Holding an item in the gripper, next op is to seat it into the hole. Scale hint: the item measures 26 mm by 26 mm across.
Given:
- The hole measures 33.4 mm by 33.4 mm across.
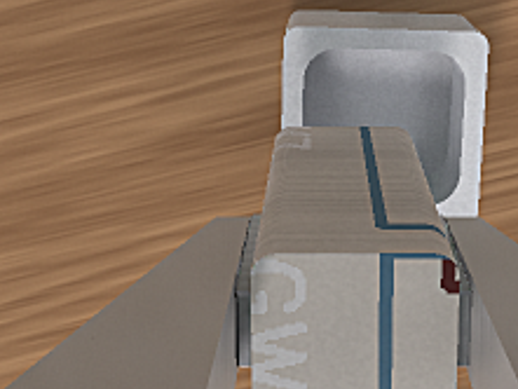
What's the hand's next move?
Move the item 9.4 mm right and 6.7 mm toward the camera. Then push it straight in.
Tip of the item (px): [343, 191]
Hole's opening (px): [382, 128]
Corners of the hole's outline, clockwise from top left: [304, 47], [467, 52], [458, 207], [300, 202]
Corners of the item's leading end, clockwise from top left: [274, 126], [412, 126], [410, 255], [275, 255]
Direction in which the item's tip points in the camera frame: [0.00, -0.17, 0.99]
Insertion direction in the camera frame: [0.01, -0.17, 0.99]
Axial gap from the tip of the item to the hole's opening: 15.2 mm
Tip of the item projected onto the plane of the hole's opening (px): [341, 164]
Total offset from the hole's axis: 11.6 mm
